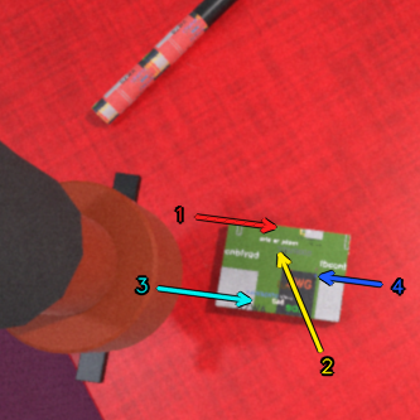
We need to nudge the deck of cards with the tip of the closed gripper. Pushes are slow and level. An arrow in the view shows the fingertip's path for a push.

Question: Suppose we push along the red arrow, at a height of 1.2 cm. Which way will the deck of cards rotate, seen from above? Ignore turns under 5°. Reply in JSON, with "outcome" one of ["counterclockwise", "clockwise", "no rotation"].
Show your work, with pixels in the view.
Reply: The push goes from [197, 216] to [273, 226].
In the view, it goes mostly right.
The center of mass is at [284, 271].
The push's line passes above the center of mass.
Pushing right, above the center of mass, turns it clockwise.
Answer: {"outcome": "clockwise"}
